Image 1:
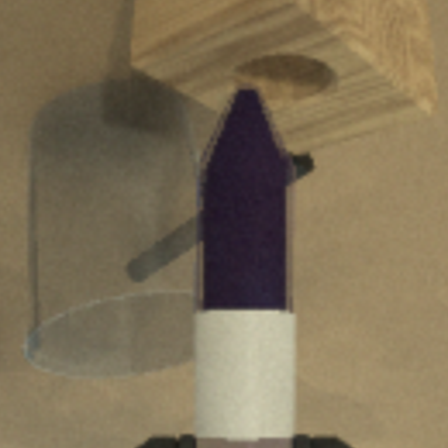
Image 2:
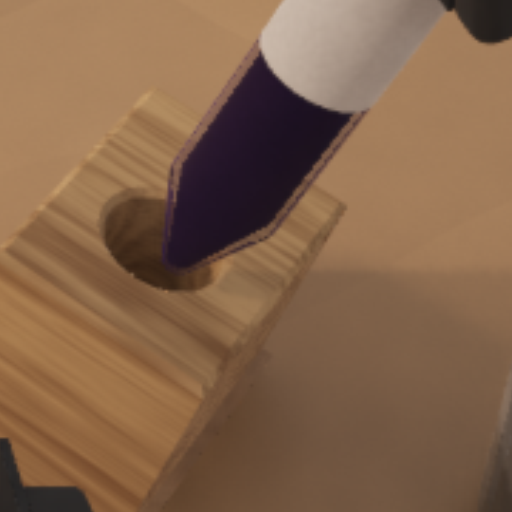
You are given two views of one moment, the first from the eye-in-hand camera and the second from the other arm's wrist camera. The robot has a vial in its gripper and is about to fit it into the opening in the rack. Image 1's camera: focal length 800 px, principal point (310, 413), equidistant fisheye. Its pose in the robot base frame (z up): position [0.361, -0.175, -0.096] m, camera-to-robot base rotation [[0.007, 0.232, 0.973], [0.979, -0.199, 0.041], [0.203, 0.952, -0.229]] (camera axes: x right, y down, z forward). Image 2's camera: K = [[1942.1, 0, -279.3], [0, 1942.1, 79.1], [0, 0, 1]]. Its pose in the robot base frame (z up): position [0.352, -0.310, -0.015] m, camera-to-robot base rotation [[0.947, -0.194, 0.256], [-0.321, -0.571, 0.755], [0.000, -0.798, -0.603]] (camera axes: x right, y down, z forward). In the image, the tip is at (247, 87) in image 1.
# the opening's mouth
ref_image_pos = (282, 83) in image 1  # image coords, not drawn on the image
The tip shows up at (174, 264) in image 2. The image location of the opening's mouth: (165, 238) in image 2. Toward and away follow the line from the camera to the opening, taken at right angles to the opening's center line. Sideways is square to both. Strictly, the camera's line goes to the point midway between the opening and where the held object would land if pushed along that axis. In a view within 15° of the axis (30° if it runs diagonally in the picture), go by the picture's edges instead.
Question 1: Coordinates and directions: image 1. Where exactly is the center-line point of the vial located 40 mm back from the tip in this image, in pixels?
(244, 366)
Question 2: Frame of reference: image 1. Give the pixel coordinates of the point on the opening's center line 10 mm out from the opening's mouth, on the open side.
(283, 143)
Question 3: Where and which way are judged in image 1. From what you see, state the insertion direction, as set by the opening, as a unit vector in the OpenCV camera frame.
[-0.02, -0.99, 0.11]
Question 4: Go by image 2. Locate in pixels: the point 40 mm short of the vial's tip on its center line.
(354, 16)
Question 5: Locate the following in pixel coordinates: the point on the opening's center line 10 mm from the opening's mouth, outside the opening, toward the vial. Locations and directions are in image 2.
(195, 182)
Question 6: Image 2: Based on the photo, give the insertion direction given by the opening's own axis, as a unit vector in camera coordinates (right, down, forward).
[-0.17, 0.70, 0.69]
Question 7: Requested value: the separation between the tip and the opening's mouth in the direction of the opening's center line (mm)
1.8 mm
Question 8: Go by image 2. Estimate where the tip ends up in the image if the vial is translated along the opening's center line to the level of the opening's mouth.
(169, 274)
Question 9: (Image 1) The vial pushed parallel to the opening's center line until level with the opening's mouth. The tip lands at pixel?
(247, 76)
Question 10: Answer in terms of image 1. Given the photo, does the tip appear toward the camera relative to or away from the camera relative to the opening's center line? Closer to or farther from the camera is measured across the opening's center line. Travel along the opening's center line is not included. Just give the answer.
Toward
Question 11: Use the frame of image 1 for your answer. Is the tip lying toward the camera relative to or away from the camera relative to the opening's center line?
Toward
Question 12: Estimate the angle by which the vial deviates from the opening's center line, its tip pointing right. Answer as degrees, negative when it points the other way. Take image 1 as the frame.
+1
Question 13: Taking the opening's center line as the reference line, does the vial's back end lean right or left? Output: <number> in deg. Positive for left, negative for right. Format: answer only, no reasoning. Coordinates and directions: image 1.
+1
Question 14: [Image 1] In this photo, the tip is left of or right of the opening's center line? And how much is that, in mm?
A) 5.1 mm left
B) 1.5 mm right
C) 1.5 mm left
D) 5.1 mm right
A
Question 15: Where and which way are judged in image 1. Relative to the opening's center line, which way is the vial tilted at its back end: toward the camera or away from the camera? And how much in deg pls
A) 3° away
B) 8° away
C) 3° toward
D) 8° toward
B
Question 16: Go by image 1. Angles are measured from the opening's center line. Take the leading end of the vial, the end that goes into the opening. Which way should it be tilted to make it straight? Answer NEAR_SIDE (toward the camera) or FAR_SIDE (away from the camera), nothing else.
FAR_SIDE
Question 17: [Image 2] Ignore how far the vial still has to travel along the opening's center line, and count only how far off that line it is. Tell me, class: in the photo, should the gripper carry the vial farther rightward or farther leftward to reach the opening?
It should carry it farther leftward.
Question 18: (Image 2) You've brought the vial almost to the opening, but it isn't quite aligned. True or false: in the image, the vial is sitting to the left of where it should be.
False
